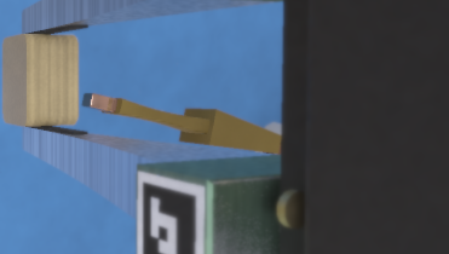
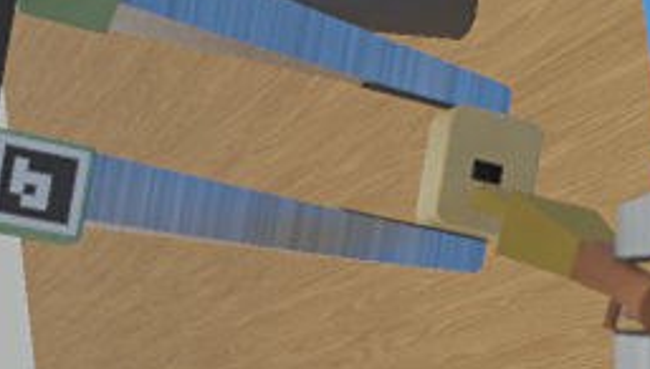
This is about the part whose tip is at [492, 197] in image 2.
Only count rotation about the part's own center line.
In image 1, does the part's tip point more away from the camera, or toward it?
Toward
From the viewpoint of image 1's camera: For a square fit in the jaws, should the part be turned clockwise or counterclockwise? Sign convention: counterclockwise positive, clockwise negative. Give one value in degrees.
-11.2
